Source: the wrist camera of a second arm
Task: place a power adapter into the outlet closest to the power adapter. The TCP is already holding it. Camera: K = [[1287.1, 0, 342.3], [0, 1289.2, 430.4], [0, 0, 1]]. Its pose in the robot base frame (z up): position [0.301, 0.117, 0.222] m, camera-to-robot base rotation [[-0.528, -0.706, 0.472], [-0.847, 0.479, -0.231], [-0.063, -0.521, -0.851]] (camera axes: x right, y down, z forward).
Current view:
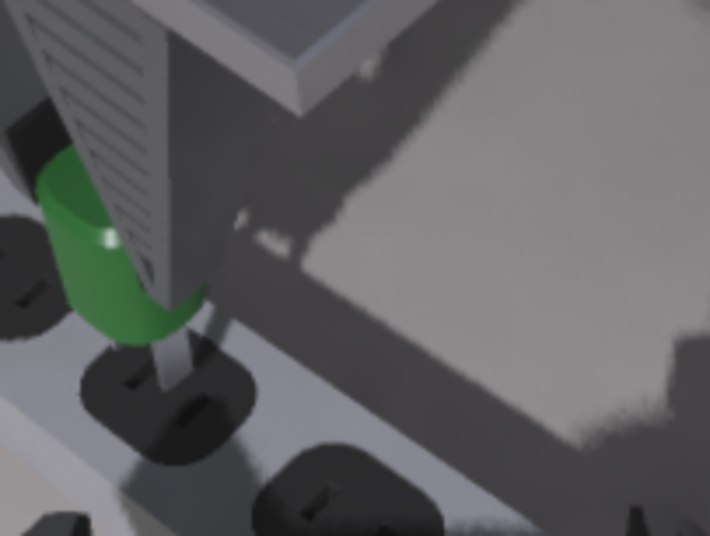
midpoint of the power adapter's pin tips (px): (152, 359)
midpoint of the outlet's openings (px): (167, 389)
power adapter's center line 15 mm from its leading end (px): (140, 305)
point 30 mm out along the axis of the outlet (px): (134, 286)
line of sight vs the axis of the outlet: 35°
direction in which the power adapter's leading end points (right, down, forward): [0.01, 0.54, 0.84]
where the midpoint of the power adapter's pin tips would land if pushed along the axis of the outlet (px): (161, 388)
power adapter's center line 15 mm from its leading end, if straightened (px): (135, 307)

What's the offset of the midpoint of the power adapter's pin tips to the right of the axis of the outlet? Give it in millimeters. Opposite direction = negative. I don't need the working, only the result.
-0.9

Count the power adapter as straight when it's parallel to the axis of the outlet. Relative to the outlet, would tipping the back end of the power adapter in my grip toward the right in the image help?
No

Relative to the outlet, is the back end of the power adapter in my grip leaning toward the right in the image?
Yes

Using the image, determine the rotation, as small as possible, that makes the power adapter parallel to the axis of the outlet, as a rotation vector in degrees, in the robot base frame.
[-3, 1, 0]

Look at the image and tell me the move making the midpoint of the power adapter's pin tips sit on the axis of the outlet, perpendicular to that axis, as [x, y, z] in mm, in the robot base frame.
[-0.9, -0.7, 0.0]

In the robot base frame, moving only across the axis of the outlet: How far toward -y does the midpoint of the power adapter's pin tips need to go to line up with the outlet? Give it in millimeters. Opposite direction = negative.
0.7

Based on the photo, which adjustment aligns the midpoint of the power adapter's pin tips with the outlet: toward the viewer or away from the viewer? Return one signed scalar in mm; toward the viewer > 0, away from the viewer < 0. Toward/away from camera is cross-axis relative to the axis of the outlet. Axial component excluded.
0.7

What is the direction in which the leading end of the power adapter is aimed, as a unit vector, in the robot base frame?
[0.01, 0.06, -1.00]

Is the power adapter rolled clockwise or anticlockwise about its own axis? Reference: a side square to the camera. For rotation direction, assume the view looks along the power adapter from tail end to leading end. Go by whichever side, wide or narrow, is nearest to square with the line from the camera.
anticlockwise
